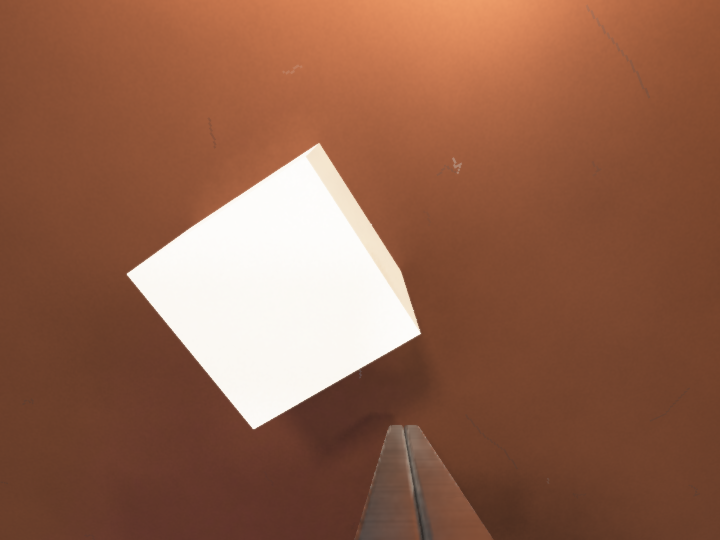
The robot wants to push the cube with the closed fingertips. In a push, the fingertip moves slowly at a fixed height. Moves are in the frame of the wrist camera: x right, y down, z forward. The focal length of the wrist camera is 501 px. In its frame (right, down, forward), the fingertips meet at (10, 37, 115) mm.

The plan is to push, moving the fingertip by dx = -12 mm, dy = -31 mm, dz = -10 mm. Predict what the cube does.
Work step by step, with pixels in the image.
The push goes from (403, 431) to (351, 298).
In the image, it goes mostly up.
The center of mass is at (289, 272). Projected to the push's height, it's at (290, 268).
The push's line passes right of the center of mass.
Pushing up, right of the center of mass, turns it counterclockwise.
Answer: It slides, and turns counterclockwise by about 5° (seen from above).
